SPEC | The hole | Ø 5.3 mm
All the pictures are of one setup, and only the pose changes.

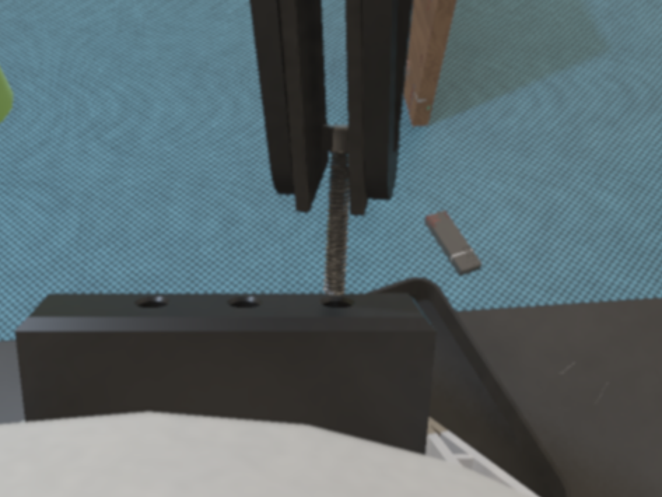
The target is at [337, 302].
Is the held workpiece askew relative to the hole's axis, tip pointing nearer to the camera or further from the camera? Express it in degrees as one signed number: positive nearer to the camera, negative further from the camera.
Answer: 0
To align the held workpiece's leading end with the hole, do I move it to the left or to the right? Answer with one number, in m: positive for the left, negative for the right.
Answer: -0.0006
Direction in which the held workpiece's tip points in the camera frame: [-0.01, 0.95, 0.31]

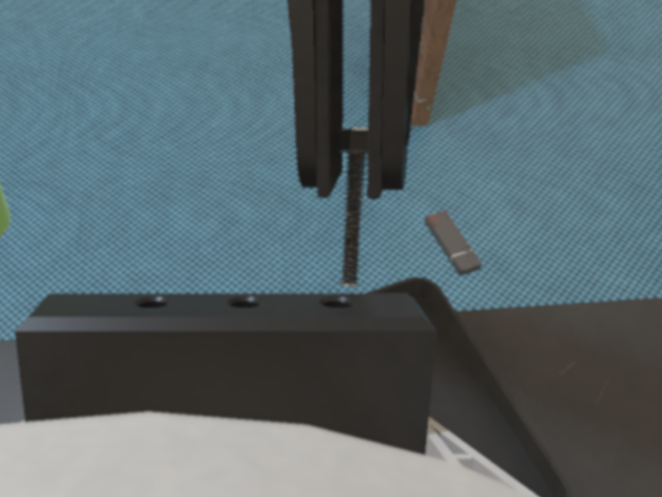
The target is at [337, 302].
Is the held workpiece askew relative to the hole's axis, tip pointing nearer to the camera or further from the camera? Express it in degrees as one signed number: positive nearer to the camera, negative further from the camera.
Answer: 14
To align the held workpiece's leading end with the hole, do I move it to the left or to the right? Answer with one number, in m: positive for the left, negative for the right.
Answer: 0.0021
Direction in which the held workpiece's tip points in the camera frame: [-0.04, 1.00, 0.08]

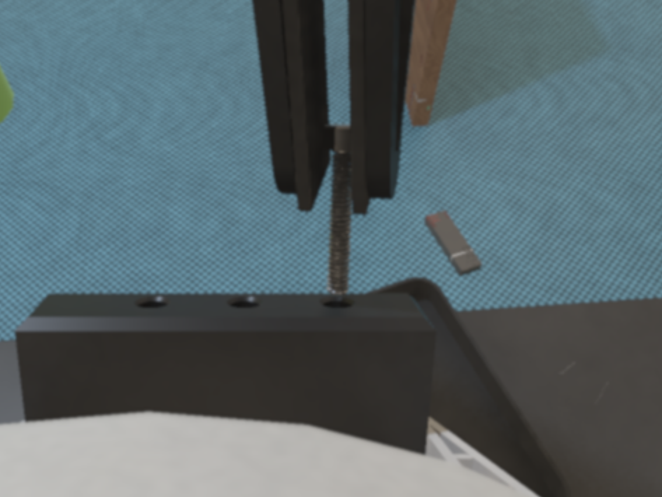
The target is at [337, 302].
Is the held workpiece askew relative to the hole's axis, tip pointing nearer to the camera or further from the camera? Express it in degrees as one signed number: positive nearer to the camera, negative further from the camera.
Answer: 0
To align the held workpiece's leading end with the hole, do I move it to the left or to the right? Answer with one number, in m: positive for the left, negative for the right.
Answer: 0.0000
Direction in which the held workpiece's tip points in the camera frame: [0.00, 0.95, 0.31]

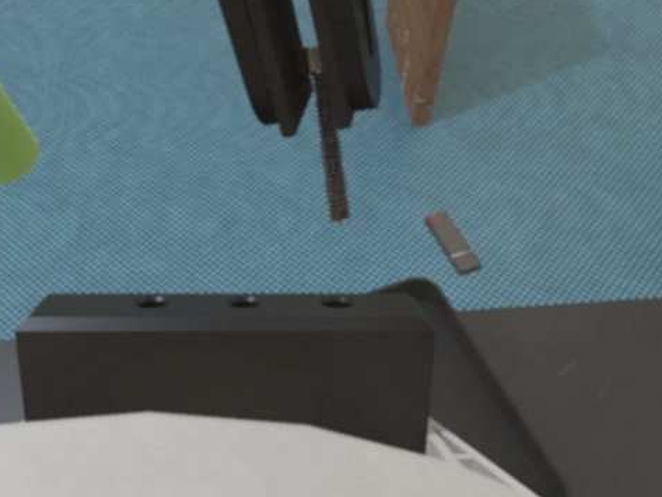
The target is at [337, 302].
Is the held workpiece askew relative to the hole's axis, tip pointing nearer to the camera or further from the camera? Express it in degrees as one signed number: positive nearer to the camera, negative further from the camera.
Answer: 1
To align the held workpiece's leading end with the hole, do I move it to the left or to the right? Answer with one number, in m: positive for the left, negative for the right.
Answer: 0.0000
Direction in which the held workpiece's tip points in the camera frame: [0.16, 0.95, 0.27]

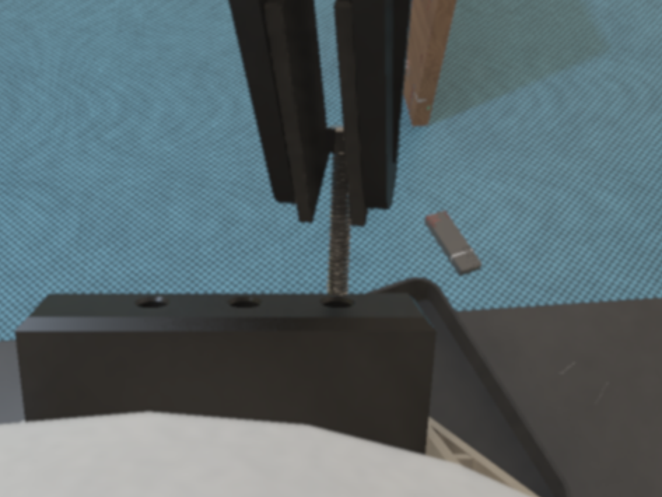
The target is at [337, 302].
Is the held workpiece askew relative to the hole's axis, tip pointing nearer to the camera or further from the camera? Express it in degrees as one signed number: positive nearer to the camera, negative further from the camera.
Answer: 0
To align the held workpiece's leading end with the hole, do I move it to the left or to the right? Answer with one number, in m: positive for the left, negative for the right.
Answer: 0.0000
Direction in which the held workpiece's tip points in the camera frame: [0.00, 0.95, 0.31]

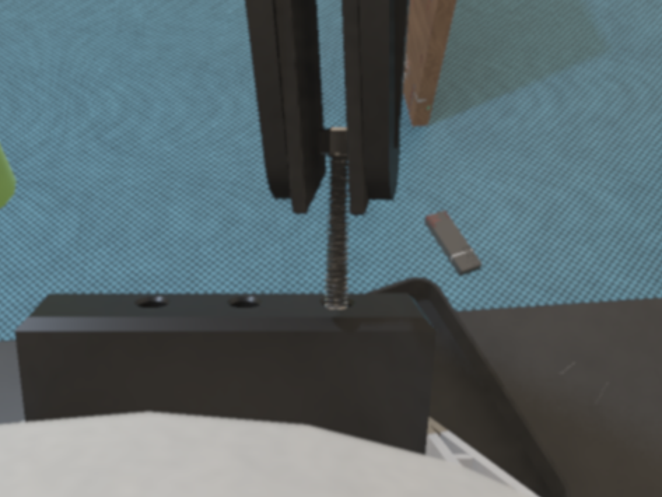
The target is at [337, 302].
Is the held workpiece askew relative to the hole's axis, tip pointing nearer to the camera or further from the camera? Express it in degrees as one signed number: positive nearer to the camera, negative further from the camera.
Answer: 9
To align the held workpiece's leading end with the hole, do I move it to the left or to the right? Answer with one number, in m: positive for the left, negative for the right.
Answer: -0.0001
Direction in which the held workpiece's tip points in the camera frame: [0.00, 0.99, 0.17]

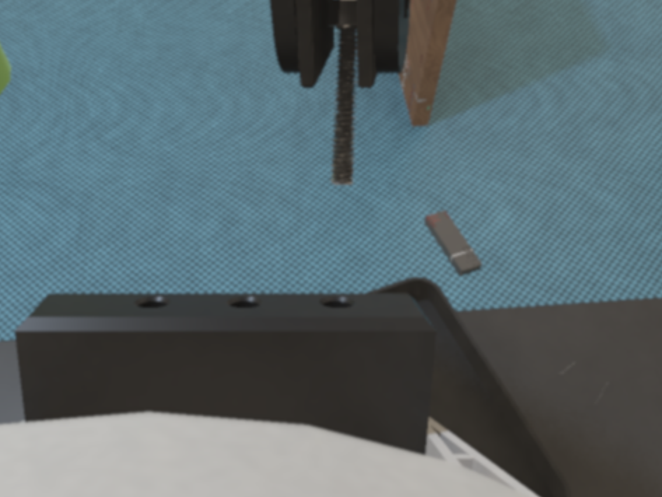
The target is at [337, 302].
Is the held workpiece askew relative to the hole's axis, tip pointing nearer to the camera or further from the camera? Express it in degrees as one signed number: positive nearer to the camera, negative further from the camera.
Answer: 0
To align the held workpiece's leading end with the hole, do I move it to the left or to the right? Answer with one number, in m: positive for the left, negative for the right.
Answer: 0.0000
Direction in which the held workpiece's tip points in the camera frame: [0.00, 0.95, 0.31]

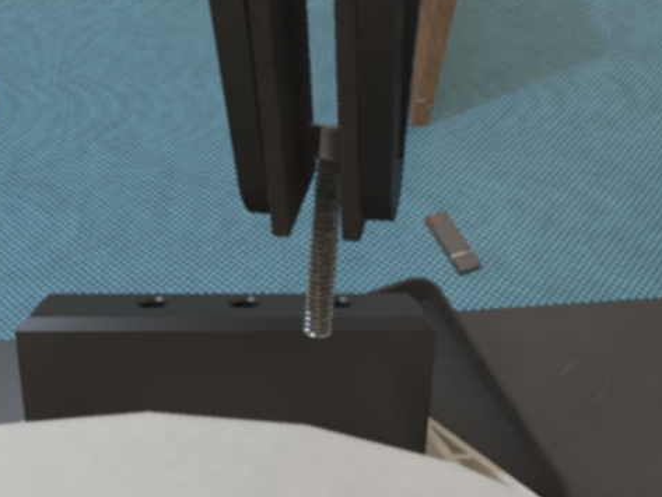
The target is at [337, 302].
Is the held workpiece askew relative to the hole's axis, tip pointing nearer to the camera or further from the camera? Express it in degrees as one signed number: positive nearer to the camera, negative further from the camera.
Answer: 0
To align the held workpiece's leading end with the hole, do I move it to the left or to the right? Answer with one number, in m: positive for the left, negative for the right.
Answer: -0.0029
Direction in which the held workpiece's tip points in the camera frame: [-0.04, 0.95, 0.32]
